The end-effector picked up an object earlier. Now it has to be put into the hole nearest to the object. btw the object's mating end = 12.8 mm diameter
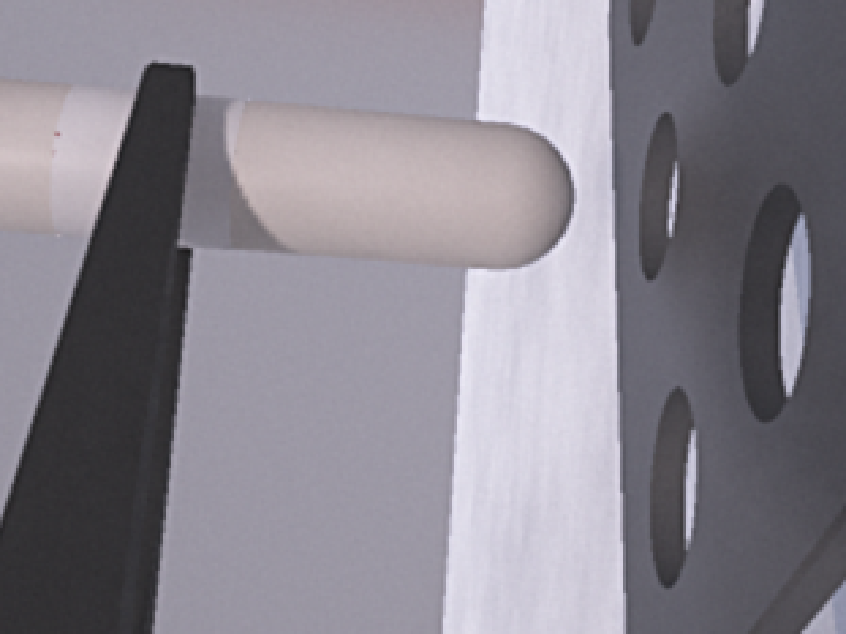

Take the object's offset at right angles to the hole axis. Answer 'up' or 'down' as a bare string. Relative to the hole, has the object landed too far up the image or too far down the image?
down
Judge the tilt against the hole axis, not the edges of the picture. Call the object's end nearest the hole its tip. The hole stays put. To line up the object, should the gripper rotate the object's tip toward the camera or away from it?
Rotate the tip 4° away from the camera.
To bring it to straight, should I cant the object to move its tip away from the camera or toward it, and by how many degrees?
Tip away from the camera, 4°
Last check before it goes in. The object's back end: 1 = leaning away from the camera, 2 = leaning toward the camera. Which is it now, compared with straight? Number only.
1
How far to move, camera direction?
3.1 mm toward the camera.
